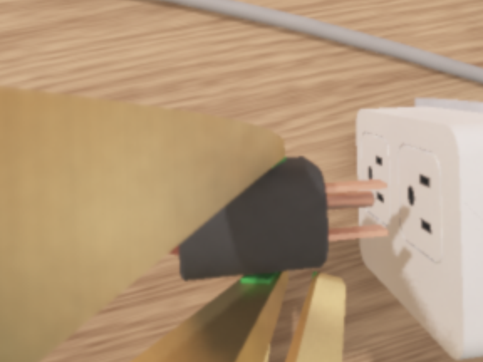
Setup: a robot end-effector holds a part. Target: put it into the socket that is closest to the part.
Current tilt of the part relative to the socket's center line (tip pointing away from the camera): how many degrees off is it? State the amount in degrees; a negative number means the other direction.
0

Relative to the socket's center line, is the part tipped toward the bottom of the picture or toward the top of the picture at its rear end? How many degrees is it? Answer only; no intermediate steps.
0°

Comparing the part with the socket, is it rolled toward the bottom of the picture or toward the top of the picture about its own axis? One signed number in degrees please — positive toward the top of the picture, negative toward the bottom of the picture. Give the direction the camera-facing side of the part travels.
0

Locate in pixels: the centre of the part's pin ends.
[378, 202]

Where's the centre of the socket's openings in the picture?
[418, 199]

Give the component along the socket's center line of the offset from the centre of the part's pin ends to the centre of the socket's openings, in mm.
11.8 mm

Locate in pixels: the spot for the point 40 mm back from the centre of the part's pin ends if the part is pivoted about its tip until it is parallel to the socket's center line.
[236, 214]

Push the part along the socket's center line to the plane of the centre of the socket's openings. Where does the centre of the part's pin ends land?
[418, 199]
